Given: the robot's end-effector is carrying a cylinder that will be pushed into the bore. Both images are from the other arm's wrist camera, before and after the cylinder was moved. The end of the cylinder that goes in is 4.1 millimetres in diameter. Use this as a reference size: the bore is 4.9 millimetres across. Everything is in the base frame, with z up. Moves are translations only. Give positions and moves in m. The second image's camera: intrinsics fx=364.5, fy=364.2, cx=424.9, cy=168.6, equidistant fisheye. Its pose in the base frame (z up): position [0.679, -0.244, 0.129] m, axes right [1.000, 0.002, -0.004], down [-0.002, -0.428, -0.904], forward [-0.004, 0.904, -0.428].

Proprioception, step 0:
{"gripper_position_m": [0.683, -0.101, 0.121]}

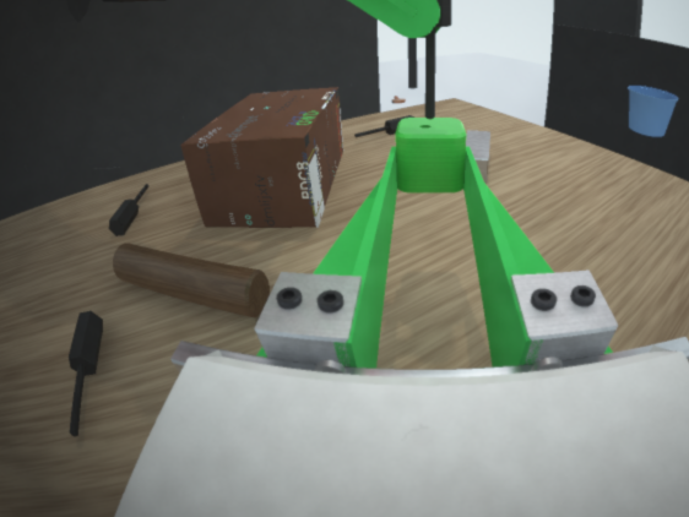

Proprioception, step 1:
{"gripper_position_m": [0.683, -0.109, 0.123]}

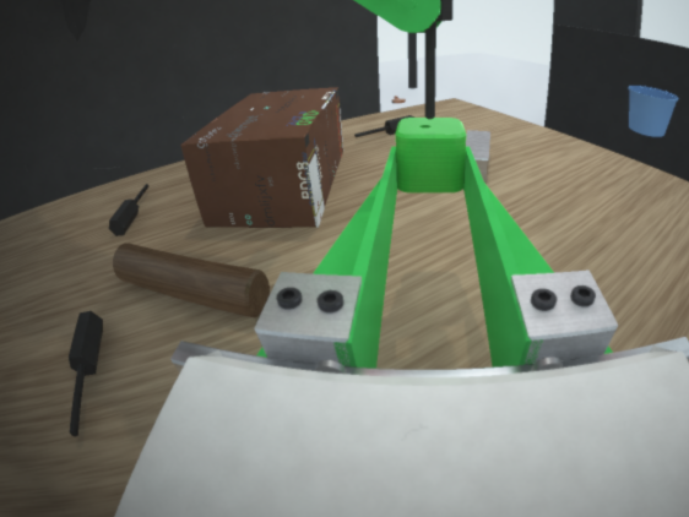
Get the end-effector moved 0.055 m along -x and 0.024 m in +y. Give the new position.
[0.628, -0.085, 0.123]

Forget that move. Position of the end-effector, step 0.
[0.683, -0.101, 0.121]
